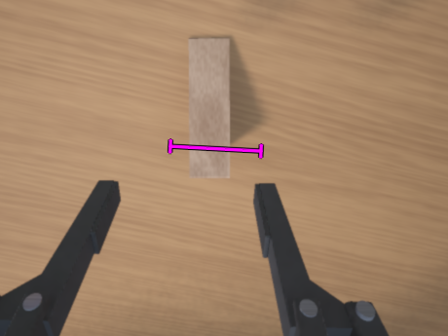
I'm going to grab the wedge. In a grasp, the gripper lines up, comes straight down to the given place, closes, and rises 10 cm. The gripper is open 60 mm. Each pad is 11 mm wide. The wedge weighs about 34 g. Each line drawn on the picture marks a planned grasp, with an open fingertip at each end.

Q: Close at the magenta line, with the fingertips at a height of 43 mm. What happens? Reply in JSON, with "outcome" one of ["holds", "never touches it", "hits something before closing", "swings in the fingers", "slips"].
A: {"outcome": "never touches it"}
